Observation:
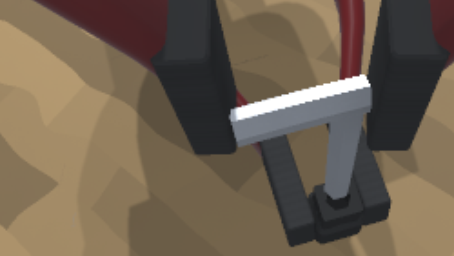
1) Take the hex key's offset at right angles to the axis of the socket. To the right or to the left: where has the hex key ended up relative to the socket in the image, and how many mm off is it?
To the left, 1 mm
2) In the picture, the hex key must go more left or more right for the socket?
More right
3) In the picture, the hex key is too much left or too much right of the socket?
Too much left
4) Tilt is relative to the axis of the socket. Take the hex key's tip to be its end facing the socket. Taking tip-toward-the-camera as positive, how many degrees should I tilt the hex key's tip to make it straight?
2 degrees
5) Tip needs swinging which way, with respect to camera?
Toward the camera.
